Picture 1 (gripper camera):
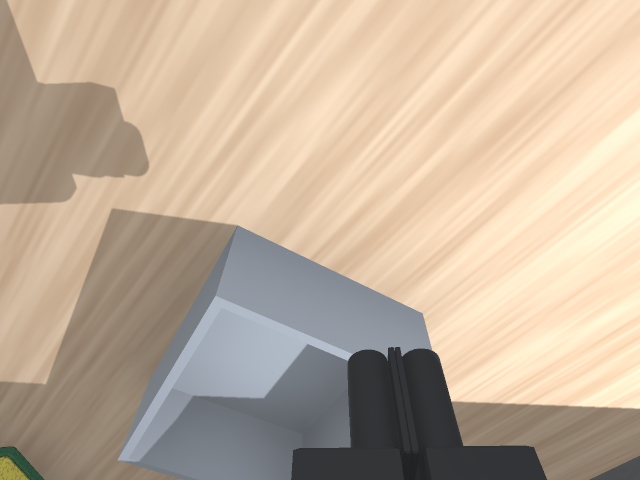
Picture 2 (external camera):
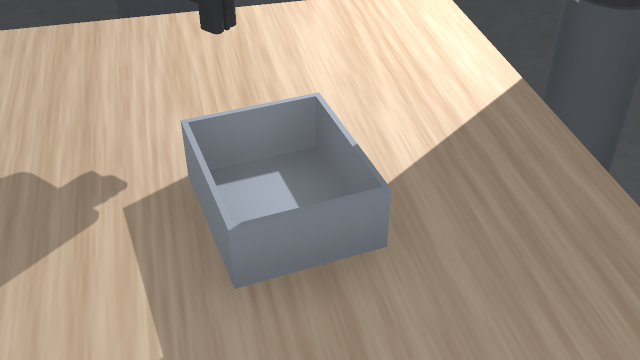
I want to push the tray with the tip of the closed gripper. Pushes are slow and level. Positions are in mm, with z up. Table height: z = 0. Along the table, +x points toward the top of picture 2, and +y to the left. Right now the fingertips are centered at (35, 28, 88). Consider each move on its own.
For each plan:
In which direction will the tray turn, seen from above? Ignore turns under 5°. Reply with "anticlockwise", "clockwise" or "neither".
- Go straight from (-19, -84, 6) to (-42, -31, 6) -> neither
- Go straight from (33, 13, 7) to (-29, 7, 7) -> anticlockwise
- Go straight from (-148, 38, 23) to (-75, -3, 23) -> anticlockwise
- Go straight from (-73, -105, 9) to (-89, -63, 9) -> clockwise
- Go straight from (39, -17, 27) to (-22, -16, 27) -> neither
